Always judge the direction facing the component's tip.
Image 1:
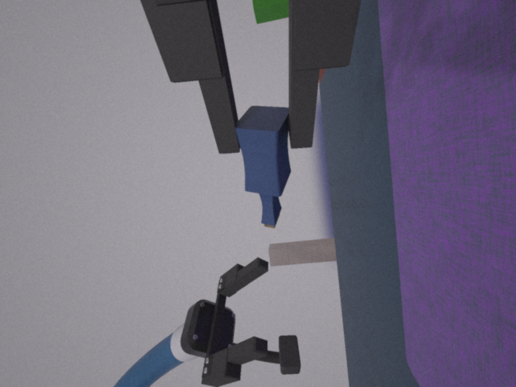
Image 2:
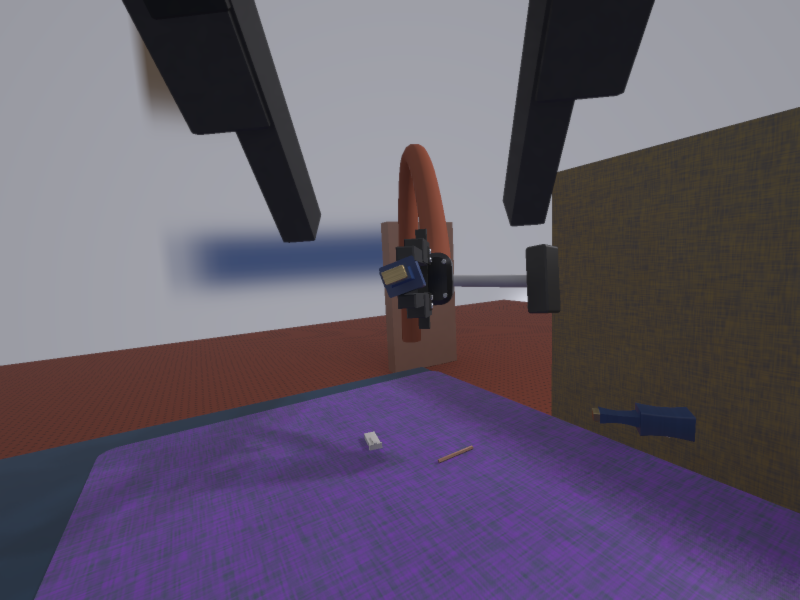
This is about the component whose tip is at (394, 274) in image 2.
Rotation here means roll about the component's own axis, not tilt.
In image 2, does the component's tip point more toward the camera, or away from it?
Toward

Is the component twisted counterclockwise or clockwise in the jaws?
Counterclockwise

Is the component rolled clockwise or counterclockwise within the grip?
Counterclockwise

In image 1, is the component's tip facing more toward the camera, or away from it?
Away
